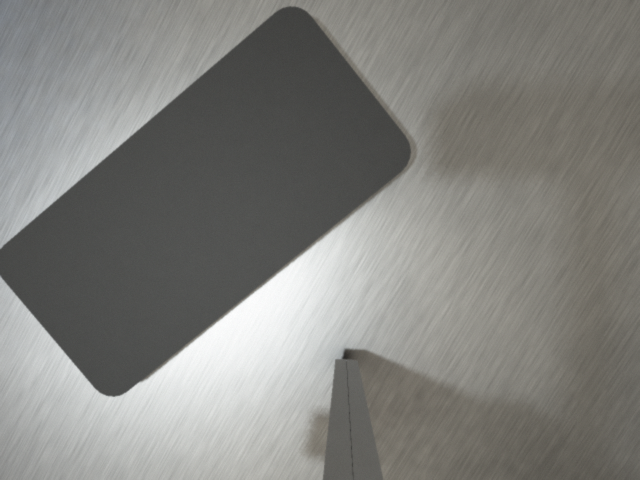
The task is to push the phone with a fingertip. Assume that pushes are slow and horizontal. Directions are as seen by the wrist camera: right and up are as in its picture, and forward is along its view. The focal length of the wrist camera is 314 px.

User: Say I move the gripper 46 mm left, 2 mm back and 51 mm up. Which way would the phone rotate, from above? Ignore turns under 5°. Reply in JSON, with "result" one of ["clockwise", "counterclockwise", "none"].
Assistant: {"result": "none"}

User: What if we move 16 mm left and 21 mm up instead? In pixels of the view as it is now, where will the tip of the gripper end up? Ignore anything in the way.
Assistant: (305, 315)

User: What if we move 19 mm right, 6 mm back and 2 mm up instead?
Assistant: (395, 367)
